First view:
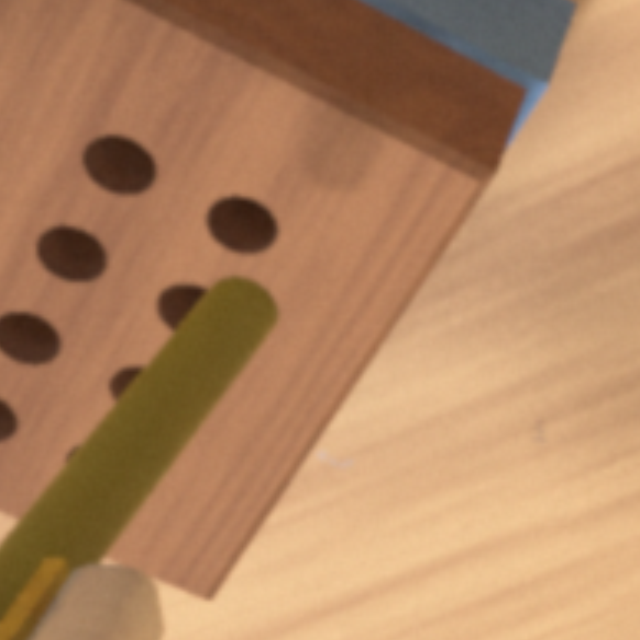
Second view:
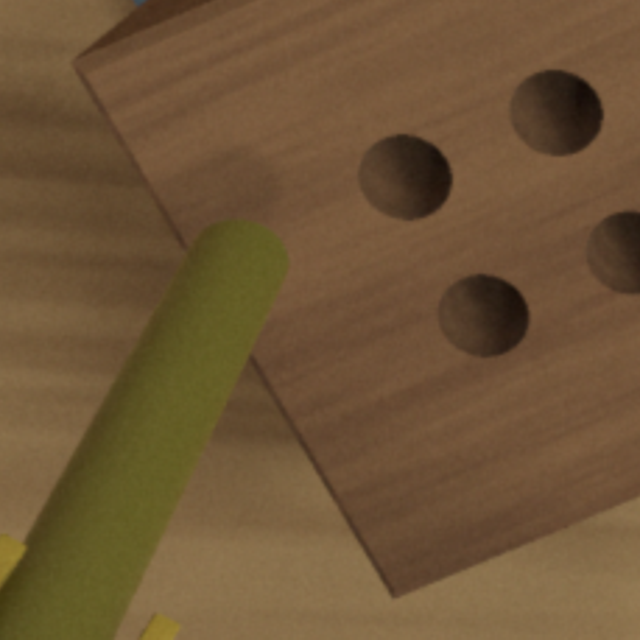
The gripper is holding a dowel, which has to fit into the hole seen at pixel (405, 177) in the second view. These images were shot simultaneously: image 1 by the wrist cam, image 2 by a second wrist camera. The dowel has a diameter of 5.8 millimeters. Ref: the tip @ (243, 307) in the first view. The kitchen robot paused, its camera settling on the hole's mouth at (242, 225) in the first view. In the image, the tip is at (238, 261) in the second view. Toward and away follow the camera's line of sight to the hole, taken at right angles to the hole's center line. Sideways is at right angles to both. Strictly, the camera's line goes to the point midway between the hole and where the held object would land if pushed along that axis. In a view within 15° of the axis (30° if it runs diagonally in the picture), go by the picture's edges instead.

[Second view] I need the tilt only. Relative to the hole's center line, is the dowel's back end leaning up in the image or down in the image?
down
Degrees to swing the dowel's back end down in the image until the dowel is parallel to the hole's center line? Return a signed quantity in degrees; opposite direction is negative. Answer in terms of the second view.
-6
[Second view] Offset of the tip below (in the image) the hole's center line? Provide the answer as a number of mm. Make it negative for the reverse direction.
-0.9
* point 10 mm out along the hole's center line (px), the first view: (200, 297)
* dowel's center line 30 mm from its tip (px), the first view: (24, 587)
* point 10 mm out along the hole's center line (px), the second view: (360, 241)
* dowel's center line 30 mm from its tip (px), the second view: (67, 590)
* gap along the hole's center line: 14.4 mm
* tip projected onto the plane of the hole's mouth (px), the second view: (315, 167)
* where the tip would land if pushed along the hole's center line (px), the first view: (299, 201)
